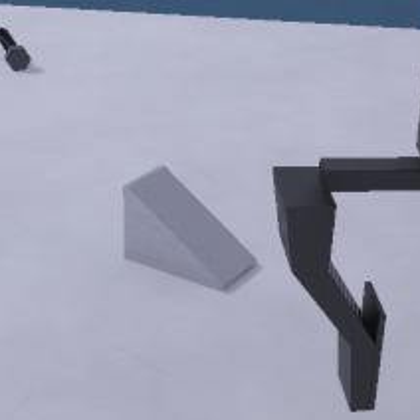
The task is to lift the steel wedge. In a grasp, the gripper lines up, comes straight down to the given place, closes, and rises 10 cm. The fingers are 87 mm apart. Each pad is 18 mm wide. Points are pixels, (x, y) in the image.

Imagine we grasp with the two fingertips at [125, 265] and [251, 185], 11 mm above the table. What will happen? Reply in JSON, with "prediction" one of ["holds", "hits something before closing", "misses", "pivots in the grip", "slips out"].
{"prediction": "holds"}
